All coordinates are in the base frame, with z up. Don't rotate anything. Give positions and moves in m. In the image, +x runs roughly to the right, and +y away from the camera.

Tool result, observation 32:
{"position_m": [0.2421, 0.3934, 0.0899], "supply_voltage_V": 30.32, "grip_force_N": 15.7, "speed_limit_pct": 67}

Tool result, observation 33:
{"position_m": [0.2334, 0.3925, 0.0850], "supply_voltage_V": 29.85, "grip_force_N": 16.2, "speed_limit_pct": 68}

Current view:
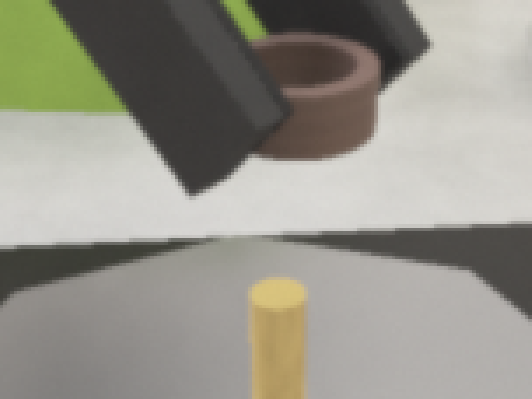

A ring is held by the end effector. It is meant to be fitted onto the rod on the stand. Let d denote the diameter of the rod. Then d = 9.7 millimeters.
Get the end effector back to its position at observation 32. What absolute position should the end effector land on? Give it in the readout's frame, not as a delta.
[0.2421, 0.3934, 0.0899]
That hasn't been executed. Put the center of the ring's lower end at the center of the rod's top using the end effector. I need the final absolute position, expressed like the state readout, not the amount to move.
[0.2300, 0.3906, 0.0553]
